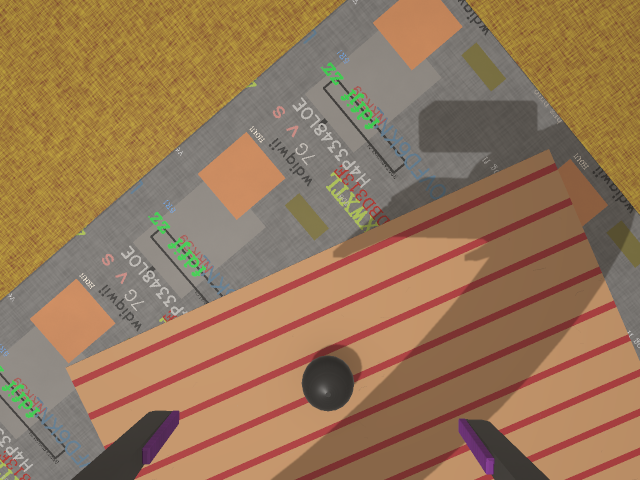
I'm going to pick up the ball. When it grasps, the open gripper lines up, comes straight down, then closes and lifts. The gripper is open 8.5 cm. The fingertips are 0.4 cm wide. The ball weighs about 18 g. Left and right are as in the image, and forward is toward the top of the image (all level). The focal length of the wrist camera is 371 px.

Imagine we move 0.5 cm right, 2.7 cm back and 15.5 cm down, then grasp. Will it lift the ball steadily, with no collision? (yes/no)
no

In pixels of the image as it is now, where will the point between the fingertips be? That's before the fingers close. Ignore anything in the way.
(327, 343)

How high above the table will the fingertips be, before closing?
2.4 cm
